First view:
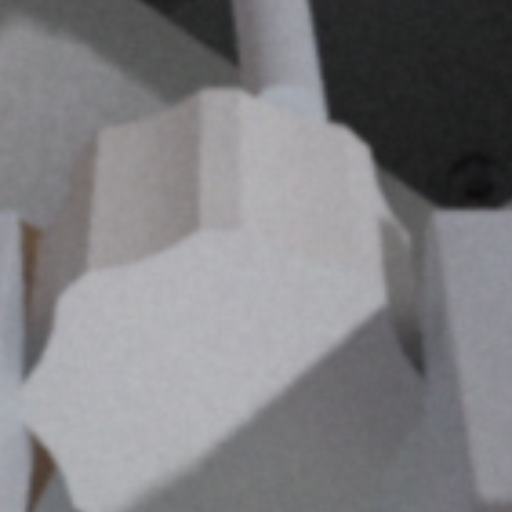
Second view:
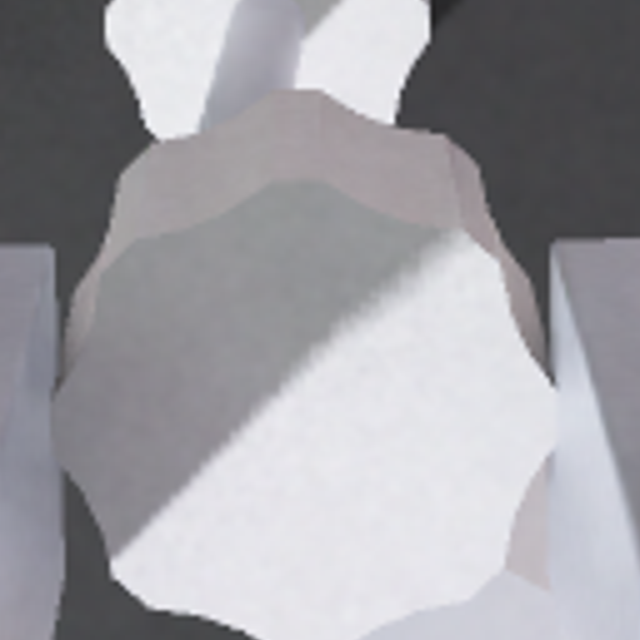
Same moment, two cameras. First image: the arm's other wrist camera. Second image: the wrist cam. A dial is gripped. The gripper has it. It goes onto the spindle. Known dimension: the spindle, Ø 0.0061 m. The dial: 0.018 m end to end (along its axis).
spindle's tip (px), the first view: (286, 120)
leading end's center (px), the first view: (223, 250)
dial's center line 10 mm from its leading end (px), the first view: (223, 333)
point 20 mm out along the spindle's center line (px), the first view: (306, 263)
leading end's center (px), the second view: (302, 306)
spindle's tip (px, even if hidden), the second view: (224, 207)
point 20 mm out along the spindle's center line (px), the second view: (199, 313)
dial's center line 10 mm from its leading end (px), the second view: (303, 368)
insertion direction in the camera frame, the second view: [0.05, -0.23, 0.97]
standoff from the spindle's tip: 18 mm
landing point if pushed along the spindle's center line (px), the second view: (315, 209)
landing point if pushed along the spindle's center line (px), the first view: (212, 120)
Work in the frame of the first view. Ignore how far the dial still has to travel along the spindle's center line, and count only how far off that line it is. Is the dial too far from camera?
No
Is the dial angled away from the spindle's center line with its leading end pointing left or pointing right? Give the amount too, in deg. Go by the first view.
3° right
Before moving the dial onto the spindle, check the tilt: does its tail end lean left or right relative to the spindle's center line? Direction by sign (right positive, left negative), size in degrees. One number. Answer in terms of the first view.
-3
